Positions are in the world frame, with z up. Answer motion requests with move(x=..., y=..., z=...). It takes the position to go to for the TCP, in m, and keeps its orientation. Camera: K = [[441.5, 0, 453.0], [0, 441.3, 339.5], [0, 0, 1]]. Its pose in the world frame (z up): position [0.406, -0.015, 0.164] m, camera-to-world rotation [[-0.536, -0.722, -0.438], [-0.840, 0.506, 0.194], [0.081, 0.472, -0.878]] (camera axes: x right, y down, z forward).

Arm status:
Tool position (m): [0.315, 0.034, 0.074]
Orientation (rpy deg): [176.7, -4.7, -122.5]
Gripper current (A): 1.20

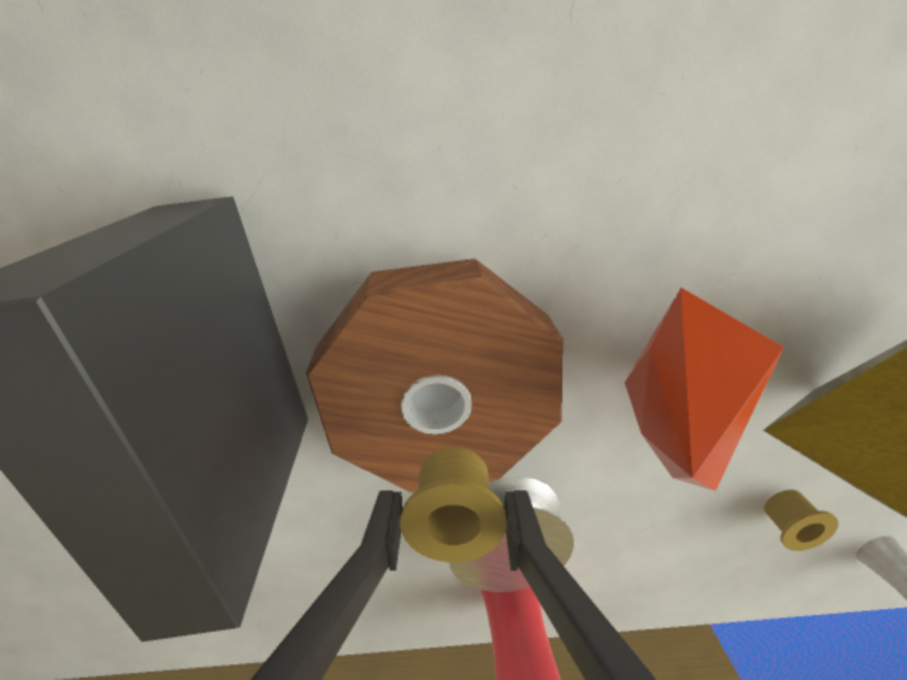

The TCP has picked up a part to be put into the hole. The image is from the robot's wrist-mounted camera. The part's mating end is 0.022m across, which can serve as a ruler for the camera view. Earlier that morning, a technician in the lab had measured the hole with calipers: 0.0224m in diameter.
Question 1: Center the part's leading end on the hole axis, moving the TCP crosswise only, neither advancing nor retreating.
move(x=0.317, y=0.037, z=0.074)
